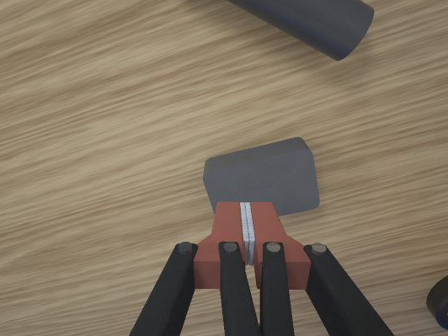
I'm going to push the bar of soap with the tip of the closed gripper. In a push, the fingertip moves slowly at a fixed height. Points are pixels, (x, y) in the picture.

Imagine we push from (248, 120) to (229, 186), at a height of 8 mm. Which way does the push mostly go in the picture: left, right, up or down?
down

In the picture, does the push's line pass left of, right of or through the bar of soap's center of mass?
Left of it

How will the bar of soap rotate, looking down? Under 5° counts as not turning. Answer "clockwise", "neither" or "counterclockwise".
counterclockwise
